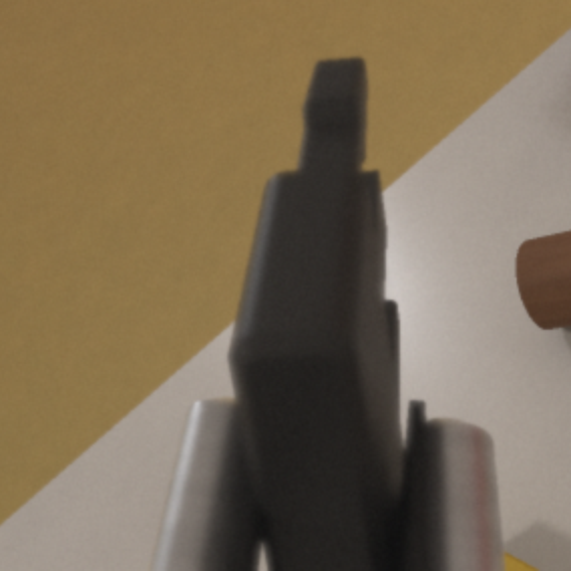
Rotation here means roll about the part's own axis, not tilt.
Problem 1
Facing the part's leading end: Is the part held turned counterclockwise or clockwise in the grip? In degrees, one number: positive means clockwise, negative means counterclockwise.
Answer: 11

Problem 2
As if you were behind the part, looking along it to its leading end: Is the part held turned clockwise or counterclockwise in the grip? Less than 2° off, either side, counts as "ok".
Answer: counterclockwise

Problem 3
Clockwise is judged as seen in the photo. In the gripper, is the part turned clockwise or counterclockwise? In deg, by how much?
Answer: 11° counterclockwise
